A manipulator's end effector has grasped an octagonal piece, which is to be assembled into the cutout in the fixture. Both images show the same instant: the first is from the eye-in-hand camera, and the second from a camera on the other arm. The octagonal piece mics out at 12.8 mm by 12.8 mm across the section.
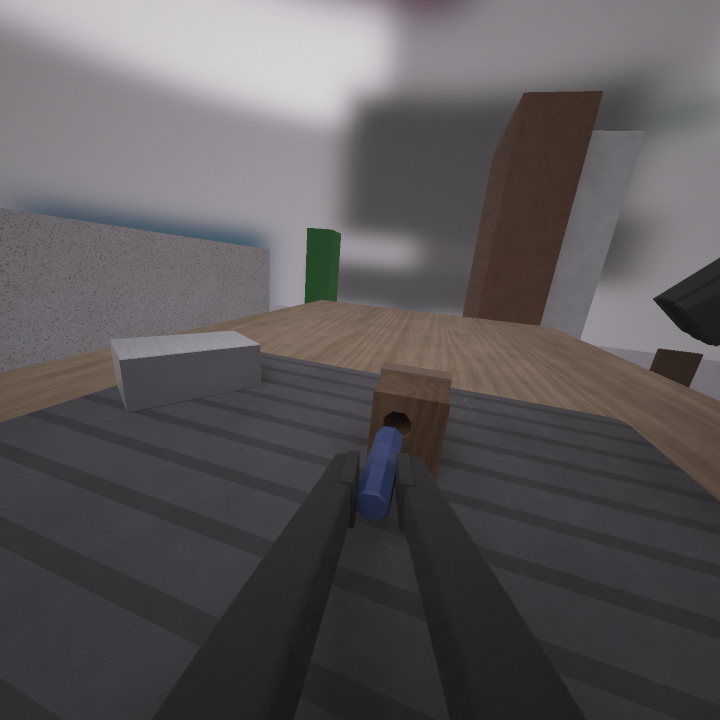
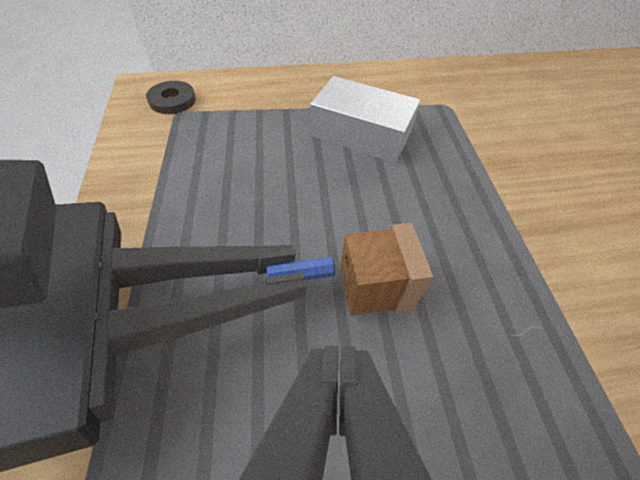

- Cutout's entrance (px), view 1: [396, 425]
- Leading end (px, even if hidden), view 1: [390, 437]
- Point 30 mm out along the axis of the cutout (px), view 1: [388, 458]
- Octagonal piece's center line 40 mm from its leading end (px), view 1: [373, 497]
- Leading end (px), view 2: [333, 266]
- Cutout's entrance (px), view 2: [347, 265]
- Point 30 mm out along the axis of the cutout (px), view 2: [302, 270]
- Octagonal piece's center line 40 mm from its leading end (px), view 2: [275, 274]
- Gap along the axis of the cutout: 8.4 mm
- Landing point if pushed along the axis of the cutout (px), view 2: [346, 264]
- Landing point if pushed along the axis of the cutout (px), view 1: [392, 429]

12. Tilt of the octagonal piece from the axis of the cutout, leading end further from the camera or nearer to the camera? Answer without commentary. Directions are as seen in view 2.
Nearer

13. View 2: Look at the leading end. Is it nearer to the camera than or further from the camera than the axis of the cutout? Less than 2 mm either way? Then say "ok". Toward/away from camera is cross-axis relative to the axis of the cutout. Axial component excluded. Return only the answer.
Further
